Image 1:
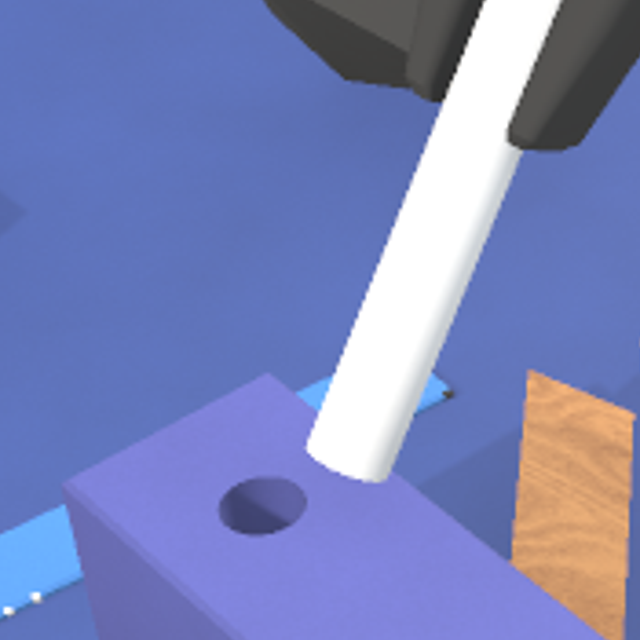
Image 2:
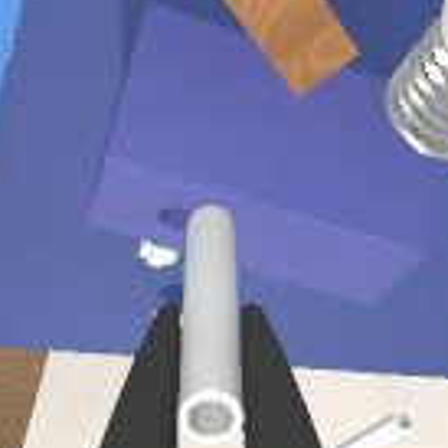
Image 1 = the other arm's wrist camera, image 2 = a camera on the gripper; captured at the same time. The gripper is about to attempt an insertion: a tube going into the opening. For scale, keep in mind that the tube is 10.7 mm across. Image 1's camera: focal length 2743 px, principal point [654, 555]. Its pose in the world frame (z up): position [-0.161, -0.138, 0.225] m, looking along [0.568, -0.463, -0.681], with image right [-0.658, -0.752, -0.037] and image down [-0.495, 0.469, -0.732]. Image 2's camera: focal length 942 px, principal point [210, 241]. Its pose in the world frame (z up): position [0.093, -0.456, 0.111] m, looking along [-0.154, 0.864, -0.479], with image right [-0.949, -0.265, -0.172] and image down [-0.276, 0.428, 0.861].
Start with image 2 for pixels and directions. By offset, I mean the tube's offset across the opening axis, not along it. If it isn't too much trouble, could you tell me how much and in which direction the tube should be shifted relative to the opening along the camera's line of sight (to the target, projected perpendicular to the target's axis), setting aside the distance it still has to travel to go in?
9 mm away from the camera
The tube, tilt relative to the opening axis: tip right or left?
Left
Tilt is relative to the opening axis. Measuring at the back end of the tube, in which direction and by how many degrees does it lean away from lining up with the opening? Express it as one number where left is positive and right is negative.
-4°
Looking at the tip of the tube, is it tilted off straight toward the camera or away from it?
Away
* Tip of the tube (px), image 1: [347, 461]
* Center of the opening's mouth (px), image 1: [262, 505]
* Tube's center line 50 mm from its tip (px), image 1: [500, 85]
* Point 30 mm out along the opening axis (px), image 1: [227, 313]
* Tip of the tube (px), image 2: [210, 227]
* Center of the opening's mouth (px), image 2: [181, 219]
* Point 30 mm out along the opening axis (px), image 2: [155, 334]
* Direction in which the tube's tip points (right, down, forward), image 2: [0.00, -0.46, 0.89]
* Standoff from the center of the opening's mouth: 5 mm
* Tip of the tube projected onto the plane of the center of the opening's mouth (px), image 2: [214, 208]
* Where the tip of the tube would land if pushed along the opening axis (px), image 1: [351, 492]
